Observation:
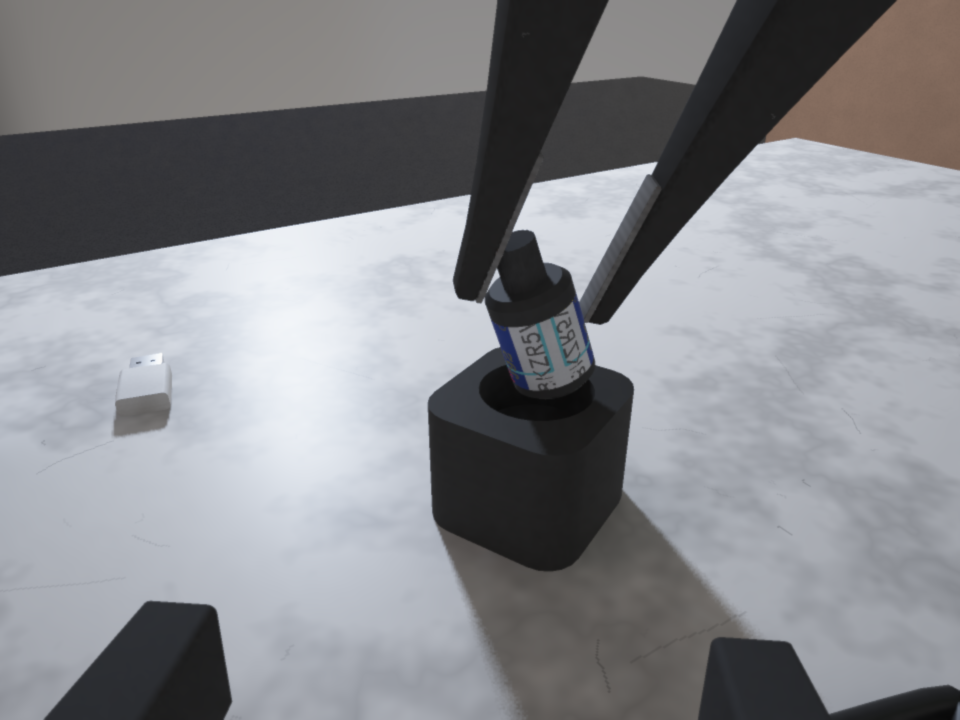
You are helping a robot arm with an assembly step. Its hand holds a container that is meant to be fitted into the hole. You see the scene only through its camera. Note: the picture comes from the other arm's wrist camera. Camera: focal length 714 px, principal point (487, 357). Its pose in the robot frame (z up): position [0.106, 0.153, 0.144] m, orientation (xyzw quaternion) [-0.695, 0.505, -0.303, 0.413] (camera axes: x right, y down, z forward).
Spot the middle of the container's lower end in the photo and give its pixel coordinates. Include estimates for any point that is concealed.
(555, 377)
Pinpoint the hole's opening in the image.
(536, 388)
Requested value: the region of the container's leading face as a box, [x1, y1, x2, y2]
[522, 356, 590, 399]
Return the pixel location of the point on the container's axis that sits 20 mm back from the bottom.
(537, 318)
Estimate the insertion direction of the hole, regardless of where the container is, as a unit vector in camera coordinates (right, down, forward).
[0.00, 0.88, 0.48]
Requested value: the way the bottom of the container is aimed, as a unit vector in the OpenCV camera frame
[0.30, 0.80, 0.51]
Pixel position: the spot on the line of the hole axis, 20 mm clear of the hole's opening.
(539, 326)
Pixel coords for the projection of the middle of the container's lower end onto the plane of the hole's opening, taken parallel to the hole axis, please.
(555, 389)
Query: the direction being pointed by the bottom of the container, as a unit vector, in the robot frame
[0.16, -0.27, -0.95]
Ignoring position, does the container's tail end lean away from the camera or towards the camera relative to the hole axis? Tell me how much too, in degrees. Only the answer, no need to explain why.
6 deg towards
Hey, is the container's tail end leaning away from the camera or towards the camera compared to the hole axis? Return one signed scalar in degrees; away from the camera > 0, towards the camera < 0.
-6
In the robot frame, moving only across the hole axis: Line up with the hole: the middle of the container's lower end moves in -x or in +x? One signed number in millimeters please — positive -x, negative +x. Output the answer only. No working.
1
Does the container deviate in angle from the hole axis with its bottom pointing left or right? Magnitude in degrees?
17 deg right
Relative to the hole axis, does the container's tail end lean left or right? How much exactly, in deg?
17 deg left
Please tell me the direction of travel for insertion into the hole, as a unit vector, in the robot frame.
[0.00, 0.00, -1.00]
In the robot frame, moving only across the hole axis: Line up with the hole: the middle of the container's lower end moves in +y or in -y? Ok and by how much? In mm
5 mm +y
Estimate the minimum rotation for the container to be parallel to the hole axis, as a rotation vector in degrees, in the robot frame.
[16, 9, 0]
